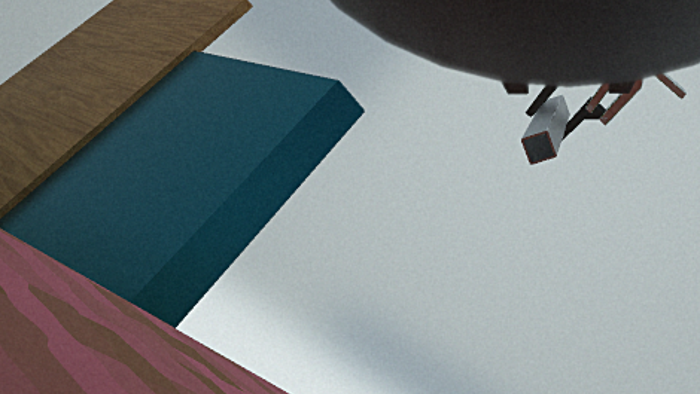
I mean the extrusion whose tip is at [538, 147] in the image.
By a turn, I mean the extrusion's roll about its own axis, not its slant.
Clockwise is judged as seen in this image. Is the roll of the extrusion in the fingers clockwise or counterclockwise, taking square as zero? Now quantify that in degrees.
clockwise, 30.2°
